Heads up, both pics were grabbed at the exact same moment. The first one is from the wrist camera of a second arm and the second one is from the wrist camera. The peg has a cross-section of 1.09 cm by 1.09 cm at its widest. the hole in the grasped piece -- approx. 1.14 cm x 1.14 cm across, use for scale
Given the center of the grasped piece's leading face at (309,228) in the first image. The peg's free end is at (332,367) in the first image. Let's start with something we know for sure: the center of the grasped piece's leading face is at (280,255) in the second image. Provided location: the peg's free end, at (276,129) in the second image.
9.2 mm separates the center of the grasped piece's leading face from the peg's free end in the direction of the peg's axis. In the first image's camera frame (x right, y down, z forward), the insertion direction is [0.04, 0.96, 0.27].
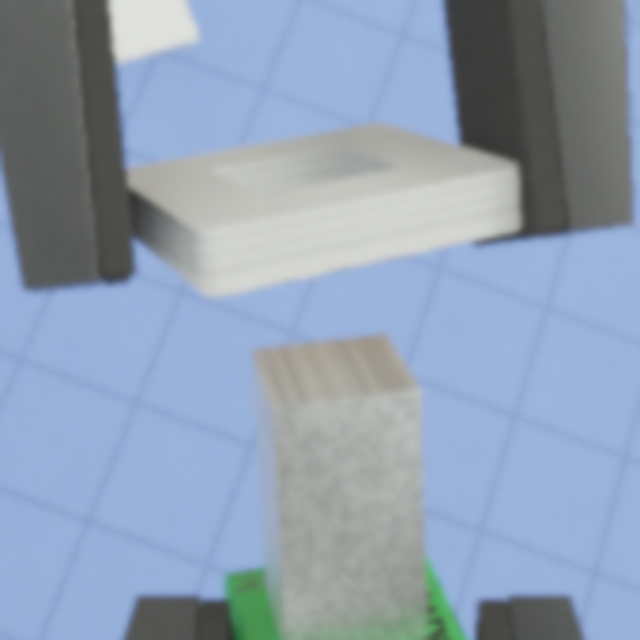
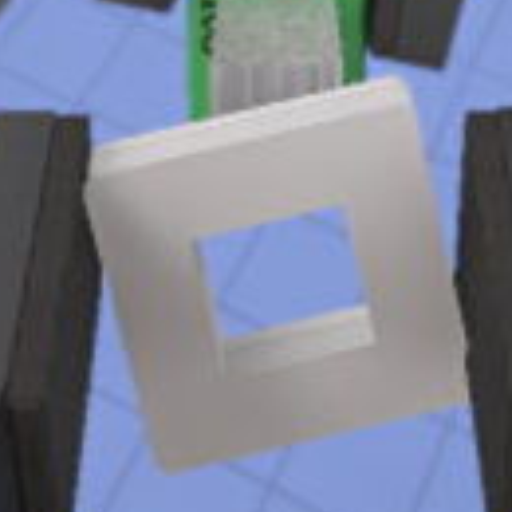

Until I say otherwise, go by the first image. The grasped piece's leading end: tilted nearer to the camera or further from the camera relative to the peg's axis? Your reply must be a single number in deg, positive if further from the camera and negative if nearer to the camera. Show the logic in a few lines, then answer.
Leading end at (309,228)
10 mm back along its center line: (295,101)
If it were straight, that would be at (303,102)
The difference has a component of 1.6 px further from the camera
At about 2.91 px/mm, that's 1.6 / 2.91 = 0.5 mm
Its rear end leans asin(0.5 / 10) = 3° that way, so its leading end points nearer to the camera
So: -3
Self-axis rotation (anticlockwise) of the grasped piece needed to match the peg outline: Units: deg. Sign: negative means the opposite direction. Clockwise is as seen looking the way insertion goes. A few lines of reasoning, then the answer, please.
Across its leading end, its midline runs from (156,260) to (450,198)
Matched to the peg, that would run from (150,251) to (462,205)
So it's rolled about 12° anticlockwise
So: -12
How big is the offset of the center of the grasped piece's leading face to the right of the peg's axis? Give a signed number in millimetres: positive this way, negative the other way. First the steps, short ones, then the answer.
Leading end at (309,228), peg at (332,367)
Gap along the axis ≈ 9.2 mm
Pushed straight on, it lands at (315,338)
Its miss has a component of 15.5 px to the left
Scale that way ≈ 12.95 px/mm
Offset = 15.5 / 12.95 = 1.2 mm
So: -1.2
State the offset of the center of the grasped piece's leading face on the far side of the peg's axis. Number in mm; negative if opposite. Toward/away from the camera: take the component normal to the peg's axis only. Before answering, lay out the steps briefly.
The first image: leading end at (309,228), peg at (332,367)
The second image: leading end at (280,255), peg at (276,129)
Let g be the gap along the axis, d the offset away from the first image's camera, and s the offset to the right in the first image
s ≈ -1.2 mm
In the first image it looks 10.8 mm out along the axis: 0.92 g + 0.4 d = 10.8
In the second image it looks 9.2 mm out along the axis: 0.4 g + 0.9 d - 0.15 s = 9.2
Solving: g = 9.1 mm, d = 6.0 mm
So: +6.0
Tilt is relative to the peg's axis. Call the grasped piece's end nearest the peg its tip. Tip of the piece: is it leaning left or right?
Right.
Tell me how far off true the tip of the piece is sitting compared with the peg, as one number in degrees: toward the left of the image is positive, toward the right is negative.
-3°
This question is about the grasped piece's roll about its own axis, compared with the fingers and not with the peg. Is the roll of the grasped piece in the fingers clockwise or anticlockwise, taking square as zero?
anticlockwise
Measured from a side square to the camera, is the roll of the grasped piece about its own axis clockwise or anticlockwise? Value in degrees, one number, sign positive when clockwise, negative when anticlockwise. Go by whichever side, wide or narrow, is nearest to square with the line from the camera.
-21
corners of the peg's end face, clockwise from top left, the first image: (250,348), (386,332), (420,388), (271,406)
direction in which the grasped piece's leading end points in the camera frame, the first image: [0.10, 0.97, 0.22]
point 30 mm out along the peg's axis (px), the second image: (277,334)
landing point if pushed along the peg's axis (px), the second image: (279,198)
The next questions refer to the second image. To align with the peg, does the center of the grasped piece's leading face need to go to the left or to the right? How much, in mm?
0.2 mm left
